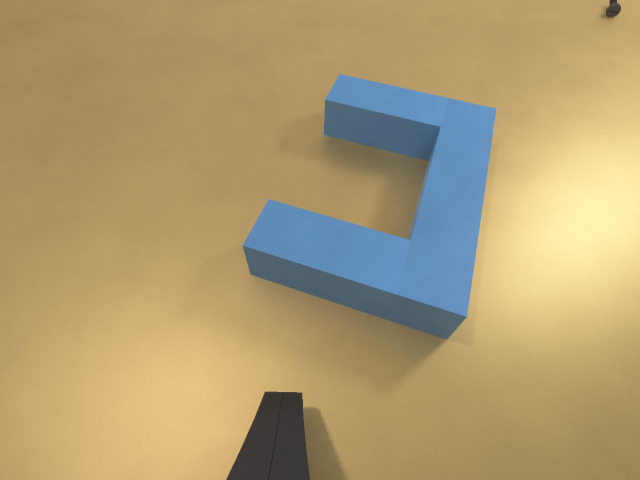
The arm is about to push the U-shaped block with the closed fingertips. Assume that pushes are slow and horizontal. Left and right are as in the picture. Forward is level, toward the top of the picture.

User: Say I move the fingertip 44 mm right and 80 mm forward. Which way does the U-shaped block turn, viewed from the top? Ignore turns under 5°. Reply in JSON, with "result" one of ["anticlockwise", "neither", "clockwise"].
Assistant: {"result": "neither"}

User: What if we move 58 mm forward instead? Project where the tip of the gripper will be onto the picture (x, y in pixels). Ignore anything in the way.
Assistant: (291, 251)
